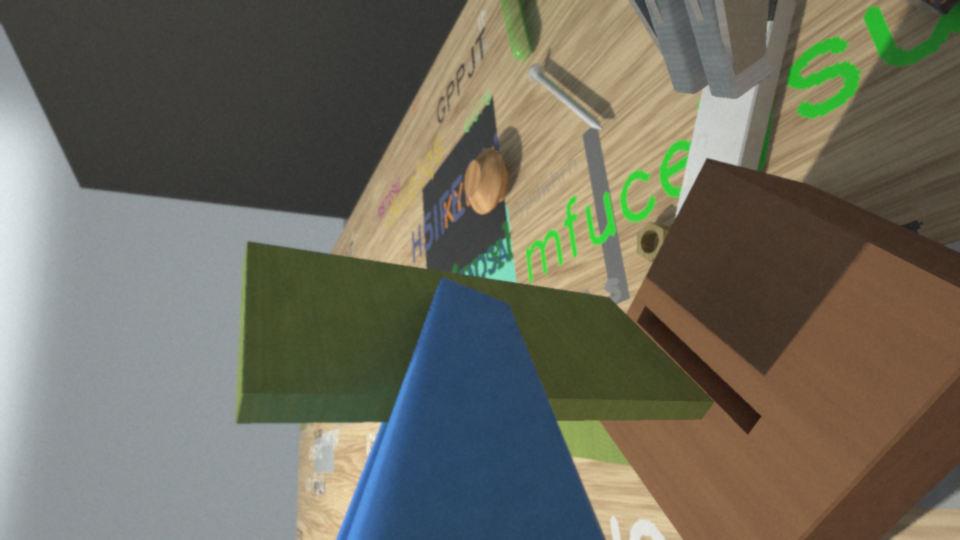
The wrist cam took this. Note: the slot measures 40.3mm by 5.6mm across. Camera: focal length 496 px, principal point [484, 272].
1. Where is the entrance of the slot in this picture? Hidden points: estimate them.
[690, 362]

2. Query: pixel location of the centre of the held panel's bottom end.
[650, 350]

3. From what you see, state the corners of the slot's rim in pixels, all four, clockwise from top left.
[645, 305], [761, 416], [747, 435], [636, 321]

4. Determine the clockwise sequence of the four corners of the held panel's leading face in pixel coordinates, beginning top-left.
[609, 296], [715, 401], [702, 419], [600, 312]

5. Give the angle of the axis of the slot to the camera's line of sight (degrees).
40 degrees

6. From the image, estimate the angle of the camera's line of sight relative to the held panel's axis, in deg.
42 degrees

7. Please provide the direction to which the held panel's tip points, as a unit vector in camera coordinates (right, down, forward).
[0.86, 0.14, 0.49]

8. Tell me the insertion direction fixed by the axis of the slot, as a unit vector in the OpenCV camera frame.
[0.89, 0.07, 0.46]

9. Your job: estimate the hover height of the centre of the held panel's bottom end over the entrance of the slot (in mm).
9.5 mm

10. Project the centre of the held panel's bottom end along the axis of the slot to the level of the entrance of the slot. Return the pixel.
[678, 350]

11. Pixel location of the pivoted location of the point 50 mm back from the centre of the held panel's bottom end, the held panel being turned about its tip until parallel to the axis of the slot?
[462, 351]

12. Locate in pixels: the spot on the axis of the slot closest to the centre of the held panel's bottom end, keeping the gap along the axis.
[662, 362]

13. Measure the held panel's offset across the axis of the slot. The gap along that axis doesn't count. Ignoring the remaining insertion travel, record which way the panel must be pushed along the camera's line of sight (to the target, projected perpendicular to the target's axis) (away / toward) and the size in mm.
Toward, 3.5 mm

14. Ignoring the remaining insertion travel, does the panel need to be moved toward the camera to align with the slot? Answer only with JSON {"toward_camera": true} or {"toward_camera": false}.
{"toward_camera": true}

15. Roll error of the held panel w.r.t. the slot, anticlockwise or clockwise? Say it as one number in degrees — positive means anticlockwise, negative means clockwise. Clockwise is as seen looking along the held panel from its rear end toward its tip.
1

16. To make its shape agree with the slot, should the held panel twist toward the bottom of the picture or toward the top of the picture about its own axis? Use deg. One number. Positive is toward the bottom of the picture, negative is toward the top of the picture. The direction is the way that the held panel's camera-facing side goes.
1

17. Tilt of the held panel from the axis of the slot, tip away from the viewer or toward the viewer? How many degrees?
Away, 3 degrees

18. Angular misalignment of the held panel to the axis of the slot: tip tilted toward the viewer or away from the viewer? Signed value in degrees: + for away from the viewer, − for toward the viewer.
3
